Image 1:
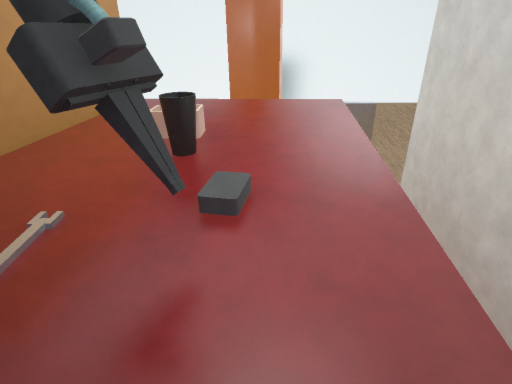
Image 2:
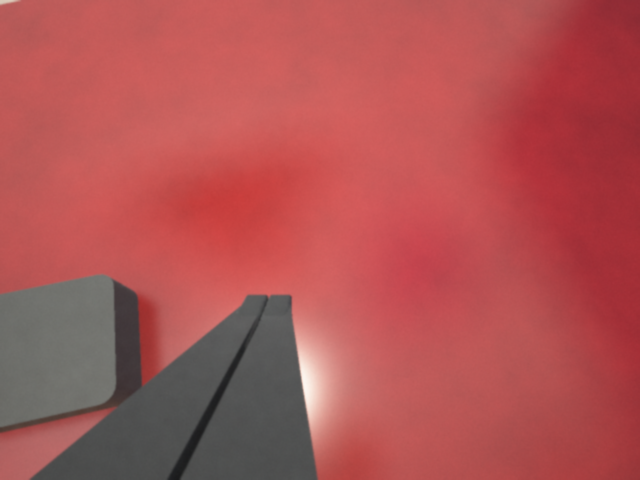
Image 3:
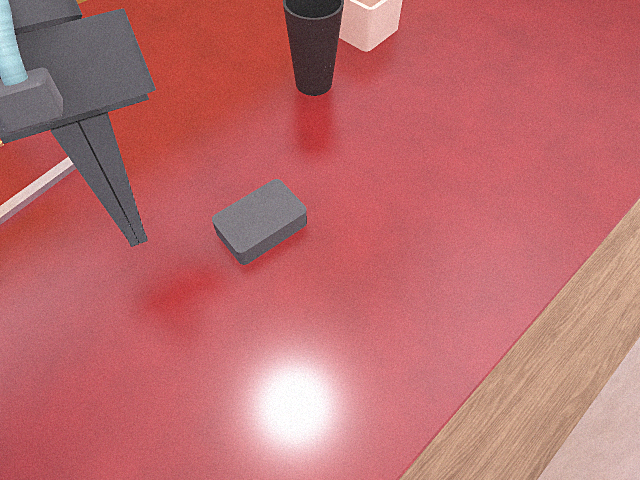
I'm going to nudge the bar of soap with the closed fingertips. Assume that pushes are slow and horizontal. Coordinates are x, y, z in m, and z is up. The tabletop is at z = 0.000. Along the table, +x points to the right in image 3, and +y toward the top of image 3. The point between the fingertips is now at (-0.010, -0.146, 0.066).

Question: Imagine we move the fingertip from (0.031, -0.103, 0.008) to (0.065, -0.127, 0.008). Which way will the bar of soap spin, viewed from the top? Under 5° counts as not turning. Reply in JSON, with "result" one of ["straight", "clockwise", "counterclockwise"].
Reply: {"result": "counterclockwise"}
